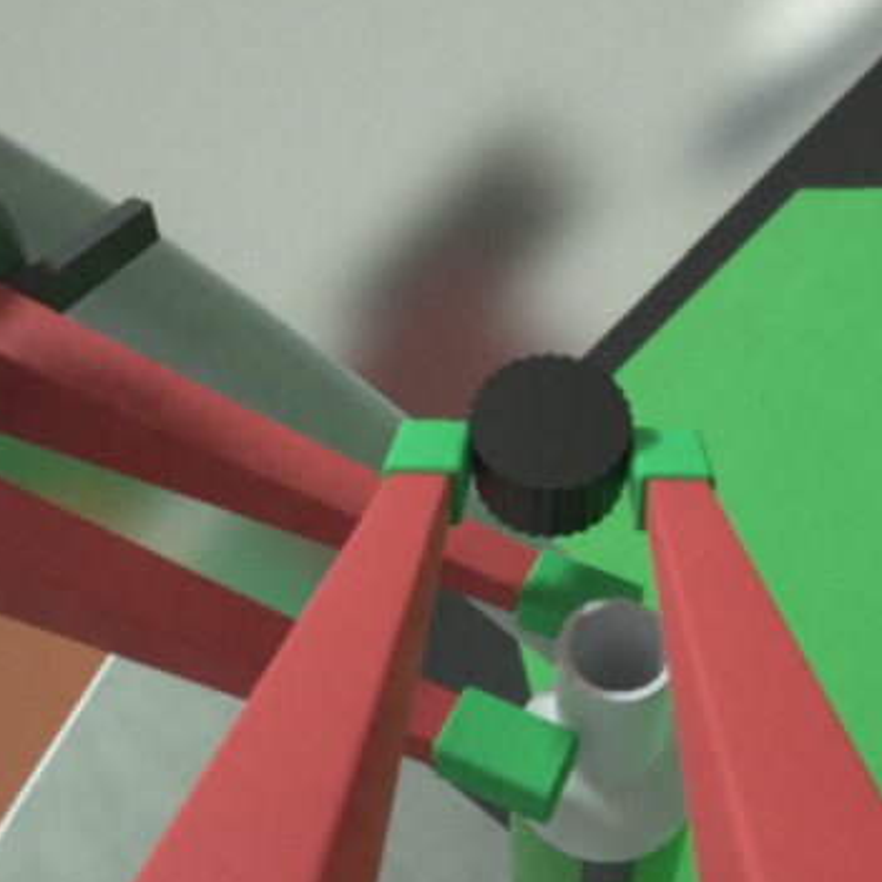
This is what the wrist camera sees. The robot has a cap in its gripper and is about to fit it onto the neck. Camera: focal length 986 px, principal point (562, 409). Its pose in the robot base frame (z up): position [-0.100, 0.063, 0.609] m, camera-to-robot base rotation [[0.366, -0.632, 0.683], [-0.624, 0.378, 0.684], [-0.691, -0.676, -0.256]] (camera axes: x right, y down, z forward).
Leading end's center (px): (549, 470)
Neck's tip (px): (618, 647)
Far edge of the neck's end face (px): (619, 597)
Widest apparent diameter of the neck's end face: 123 px
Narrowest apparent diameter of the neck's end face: 105 px
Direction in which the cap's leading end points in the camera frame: [-0.02, 0.58, 0.82]
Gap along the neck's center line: 3.2 mm
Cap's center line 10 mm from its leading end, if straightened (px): (551, 419)
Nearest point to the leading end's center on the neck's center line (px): (619, 633)
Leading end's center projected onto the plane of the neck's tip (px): (549, 486)

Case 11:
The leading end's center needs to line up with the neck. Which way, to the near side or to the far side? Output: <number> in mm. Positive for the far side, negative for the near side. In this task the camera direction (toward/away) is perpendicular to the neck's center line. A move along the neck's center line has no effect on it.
-26.1

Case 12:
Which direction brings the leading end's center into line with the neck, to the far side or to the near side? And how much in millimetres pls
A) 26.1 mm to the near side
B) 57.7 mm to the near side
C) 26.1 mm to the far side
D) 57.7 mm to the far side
A

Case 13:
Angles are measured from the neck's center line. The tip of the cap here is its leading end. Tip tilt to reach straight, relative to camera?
11° toward the camera.

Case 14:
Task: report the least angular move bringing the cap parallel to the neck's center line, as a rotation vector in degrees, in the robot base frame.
[-4, 7, 8]

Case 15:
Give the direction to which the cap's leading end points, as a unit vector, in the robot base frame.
[0.19, 0.79, -0.59]
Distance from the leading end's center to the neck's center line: 28.1 mm
